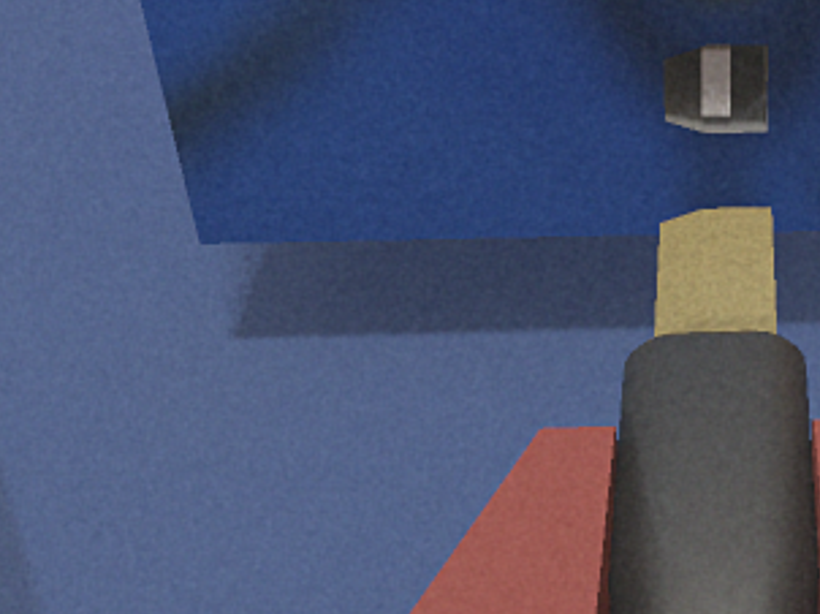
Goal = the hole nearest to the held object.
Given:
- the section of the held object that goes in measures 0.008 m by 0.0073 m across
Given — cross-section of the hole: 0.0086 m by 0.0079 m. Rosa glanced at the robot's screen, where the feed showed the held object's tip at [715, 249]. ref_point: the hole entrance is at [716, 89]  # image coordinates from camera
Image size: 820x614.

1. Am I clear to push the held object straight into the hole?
Yes. It's lined up and straight, so push it straight in.
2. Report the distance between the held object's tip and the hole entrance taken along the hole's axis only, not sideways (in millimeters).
16.5 mm
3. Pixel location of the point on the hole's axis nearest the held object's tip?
[715, 248]
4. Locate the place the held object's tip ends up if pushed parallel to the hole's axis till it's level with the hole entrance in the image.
[716, 91]
